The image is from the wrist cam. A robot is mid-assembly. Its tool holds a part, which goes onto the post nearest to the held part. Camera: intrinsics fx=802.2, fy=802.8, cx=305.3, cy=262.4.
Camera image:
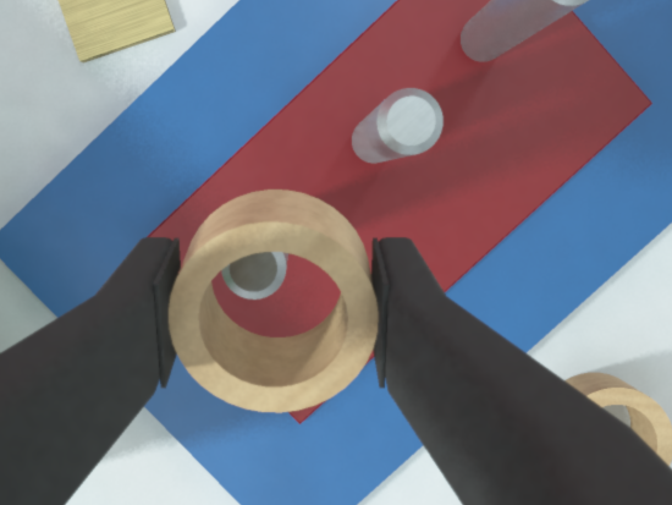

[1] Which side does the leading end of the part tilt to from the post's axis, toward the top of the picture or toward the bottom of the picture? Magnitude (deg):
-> Up, 15°
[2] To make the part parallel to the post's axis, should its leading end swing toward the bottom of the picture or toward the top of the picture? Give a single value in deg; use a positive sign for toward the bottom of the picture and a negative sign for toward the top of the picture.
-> 15
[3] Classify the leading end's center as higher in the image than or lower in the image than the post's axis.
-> Lower
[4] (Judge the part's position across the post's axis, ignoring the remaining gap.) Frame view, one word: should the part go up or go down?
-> up
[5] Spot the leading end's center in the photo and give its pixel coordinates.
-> (277, 278)
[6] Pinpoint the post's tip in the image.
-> (253, 268)
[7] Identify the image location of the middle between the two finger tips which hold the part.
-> (276, 284)
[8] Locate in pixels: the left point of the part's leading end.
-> (184, 278)
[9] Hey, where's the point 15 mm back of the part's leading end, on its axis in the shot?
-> (273, 318)
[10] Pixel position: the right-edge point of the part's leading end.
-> (369, 278)
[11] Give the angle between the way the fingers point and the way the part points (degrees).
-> 0°
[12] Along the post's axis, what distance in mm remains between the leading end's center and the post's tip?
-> Unclear when looking along the axis: probably 0 to 12 mm. A look from the side would help.
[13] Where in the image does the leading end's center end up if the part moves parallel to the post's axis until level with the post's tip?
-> (278, 274)
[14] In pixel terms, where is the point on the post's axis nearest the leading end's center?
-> (251, 271)
